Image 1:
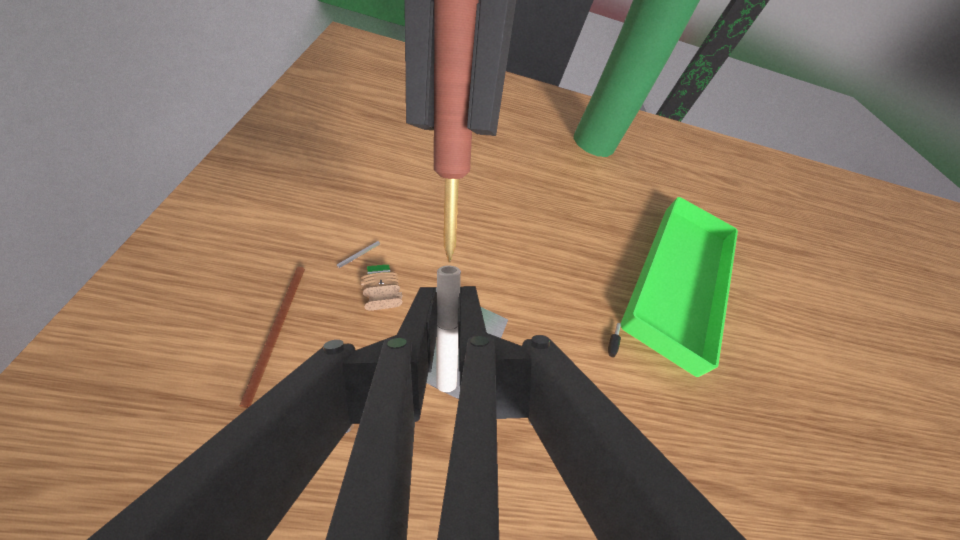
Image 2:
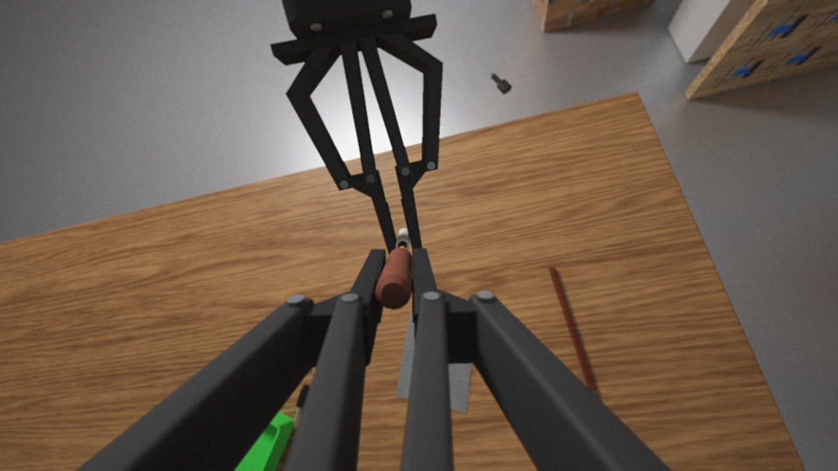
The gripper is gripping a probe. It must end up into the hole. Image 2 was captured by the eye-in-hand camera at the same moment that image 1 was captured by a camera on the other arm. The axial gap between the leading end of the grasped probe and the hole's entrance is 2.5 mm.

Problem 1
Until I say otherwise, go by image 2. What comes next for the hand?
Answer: Move the probe 0.0011 m up in the image. Then push it straight in.
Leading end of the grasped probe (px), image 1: (449, 262)
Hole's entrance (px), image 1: (449, 270)
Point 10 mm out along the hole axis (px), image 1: (449, 243)
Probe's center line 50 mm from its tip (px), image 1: (453, 105)
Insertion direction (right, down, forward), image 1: [-0.06, 0.91, 0.41]
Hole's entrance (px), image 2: (402, 245)
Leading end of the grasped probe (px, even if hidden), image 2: (402, 248)
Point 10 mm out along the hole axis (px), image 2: (402, 248)
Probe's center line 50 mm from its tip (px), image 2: (398, 268)
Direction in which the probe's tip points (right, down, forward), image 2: [-0.03, -0.10, 0.99]
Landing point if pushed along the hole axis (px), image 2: (402, 247)
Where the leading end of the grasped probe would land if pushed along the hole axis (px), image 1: (449, 268)
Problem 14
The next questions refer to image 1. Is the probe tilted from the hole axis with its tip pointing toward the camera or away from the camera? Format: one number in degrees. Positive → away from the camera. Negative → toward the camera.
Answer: 1.0
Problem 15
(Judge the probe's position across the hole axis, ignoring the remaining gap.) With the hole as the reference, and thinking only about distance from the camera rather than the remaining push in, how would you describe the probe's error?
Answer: Further from the camera than the target
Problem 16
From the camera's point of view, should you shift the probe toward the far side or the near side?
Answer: The near side
